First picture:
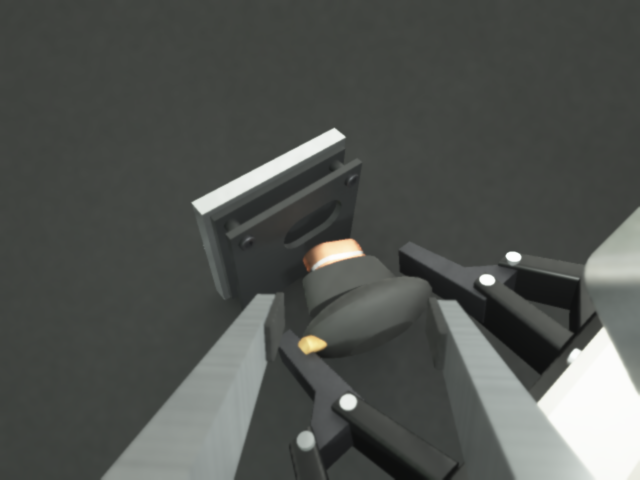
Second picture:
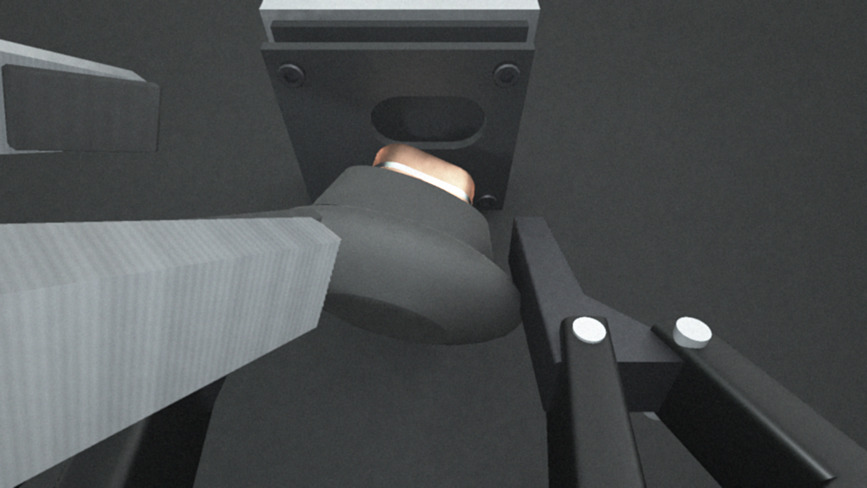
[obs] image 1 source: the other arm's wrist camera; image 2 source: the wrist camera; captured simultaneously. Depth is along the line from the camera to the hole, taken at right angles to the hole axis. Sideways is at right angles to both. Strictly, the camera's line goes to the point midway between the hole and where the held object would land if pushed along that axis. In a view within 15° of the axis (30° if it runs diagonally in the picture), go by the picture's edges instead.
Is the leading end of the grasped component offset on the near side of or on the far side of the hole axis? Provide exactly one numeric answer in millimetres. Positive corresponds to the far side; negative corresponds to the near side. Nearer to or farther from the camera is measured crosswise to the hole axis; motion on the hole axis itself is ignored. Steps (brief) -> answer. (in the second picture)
The second picture: tip at (426, 171), hole at (427, 124)
The first picture: tip at (329, 250), hole at (313, 224)
Let g be the gap along the axis, d the offset away from the second picture's camera, and s the offset to the right in the second picture
s ≈ -0.1 mm
In the second picture it looks 11.2 mm out along the axis: 0.63 g + 0.78 d = 11.2
In the first picture it looks 11.7 mm out along the axis: 0.89 g + 0.41 d + 0.23 s = 11.7
Solving: g = 10.4 mm, d = 5.9 mm
So: 5.9
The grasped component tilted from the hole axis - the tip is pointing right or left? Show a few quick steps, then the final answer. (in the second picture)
Tip at (426, 171)
30 mm back along its center line: (396, 278)
If it were straight, that would be at (426, 274)
The difference has a component of 30.1 px left
At about 4.78 px/mm, that's 30.1 / 4.78 = 6.3 mm
Its tail end leans asin(6.3 / 30) = 12° that way, so its tip points right
So: Right
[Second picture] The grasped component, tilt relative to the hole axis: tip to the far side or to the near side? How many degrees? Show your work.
If it were straight, the grasped component would be seen about 45° from end-on
It's seen about 52° from end-on
Its tail end leans 52 - 45 = 7° to the far side, so its tip points to the near side
So: Near side, 7°
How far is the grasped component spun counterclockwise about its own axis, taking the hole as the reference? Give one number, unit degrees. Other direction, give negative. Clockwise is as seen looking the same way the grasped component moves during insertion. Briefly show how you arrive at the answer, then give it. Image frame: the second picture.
Across its tip, its midline runs from (381, 151) to (470, 189)
Matched to the hole, that would run from (380, 163) to (475, 178)
So it's rolled about 23° clockwise
So: -23
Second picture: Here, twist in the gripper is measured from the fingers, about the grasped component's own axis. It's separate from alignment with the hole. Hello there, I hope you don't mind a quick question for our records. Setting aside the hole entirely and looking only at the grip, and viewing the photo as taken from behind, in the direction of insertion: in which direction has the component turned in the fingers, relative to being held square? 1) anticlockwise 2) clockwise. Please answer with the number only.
2
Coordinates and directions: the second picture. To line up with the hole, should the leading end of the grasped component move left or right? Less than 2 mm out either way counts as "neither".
neither
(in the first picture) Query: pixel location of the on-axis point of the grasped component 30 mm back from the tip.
(368, 315)
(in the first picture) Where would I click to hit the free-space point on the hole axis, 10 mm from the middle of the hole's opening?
(330, 240)
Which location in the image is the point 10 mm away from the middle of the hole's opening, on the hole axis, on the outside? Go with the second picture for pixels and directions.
(427, 151)
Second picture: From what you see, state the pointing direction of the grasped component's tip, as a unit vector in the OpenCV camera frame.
[0.21, -0.84, 0.50]
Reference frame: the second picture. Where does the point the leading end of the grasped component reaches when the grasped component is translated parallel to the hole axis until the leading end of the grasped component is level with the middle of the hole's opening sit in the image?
(427, 142)
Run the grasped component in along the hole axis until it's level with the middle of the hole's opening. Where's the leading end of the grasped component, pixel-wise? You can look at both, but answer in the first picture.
(312, 233)
